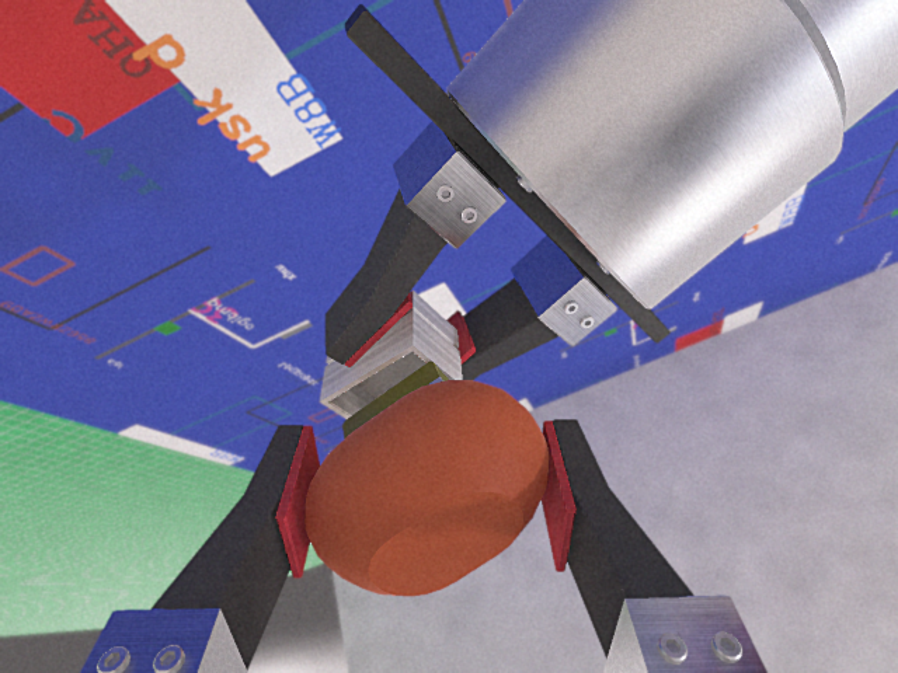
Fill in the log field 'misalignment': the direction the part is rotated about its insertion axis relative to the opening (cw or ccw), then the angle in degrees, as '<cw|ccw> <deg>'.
cw 7
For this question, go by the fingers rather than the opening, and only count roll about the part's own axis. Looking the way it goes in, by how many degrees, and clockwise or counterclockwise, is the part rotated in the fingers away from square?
It's rotated 32° counterclockwise away from square.
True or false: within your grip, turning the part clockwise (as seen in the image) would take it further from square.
False
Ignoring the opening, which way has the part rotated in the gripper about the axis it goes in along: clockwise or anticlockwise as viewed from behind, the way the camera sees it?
anticlockwise
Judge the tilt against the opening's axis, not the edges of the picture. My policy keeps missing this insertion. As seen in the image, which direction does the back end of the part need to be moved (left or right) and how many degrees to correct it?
Left, 12 degrees
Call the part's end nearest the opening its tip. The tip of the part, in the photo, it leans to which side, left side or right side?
left
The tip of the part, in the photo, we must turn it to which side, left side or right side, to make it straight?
right
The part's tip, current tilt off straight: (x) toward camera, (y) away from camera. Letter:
y
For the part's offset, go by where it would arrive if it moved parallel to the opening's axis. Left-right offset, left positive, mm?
-3.6 mm
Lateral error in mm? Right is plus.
3.6 mm
